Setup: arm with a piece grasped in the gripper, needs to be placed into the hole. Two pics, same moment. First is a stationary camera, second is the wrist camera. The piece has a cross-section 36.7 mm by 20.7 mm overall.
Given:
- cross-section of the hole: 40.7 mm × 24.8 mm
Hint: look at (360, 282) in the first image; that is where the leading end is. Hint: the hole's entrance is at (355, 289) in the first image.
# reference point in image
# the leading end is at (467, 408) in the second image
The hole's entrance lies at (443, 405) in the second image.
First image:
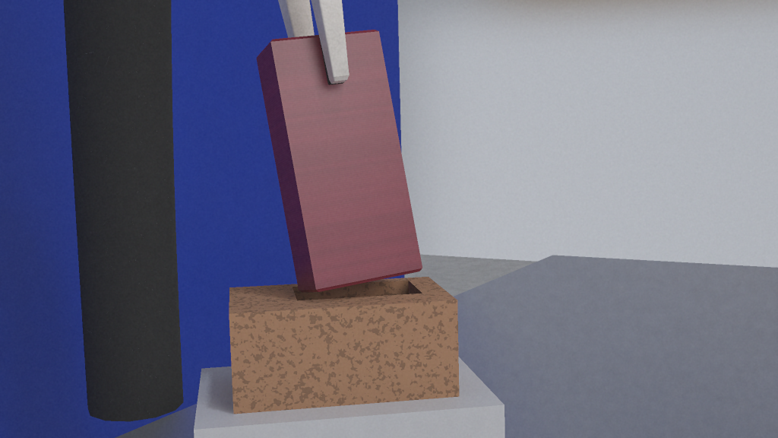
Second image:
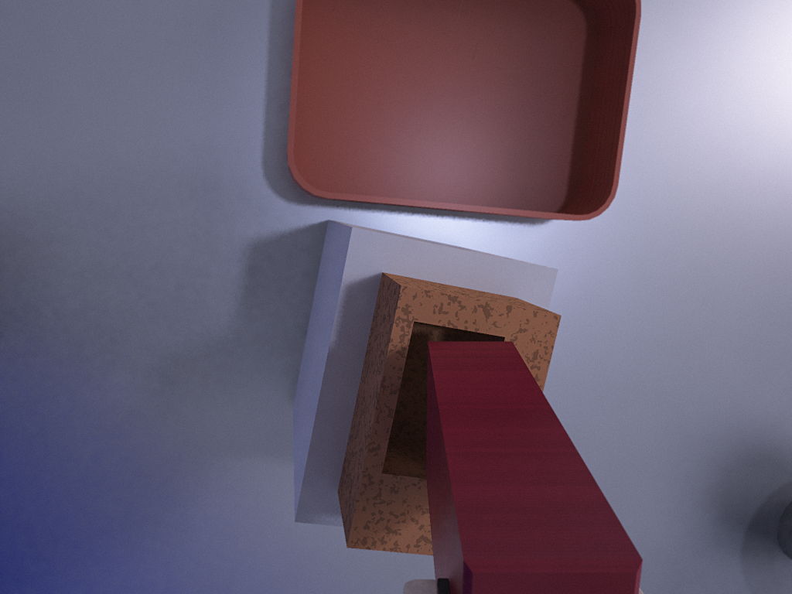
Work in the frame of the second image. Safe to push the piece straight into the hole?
Not yet. Swing the piece's tail end 10° to the right and 6° toward the top of the picture, pivoting on its leading end. Turn it 12° clockwise, as seen from its tail end. Move the piece 5.3 mm to the left. Then slide it straight in.
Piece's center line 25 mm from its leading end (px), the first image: (346, 207)
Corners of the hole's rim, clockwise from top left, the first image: (292, 286), (408, 280), (422, 293), (297, 300)
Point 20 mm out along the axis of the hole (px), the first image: (353, 230)
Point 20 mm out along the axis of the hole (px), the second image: (466, 434)
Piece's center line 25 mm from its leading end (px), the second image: (481, 459)
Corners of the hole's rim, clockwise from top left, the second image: (413, 321), (505, 337), (471, 484), (381, 473)
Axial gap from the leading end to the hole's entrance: 3.5 mm
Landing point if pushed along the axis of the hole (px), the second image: (463, 404)
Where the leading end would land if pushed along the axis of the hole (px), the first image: (360, 292)

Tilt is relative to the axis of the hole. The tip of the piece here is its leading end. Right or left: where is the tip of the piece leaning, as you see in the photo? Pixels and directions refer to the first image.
right

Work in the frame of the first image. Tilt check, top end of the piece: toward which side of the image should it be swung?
Right

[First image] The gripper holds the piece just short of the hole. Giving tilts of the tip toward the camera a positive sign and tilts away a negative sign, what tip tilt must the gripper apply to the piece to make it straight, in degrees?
-8°
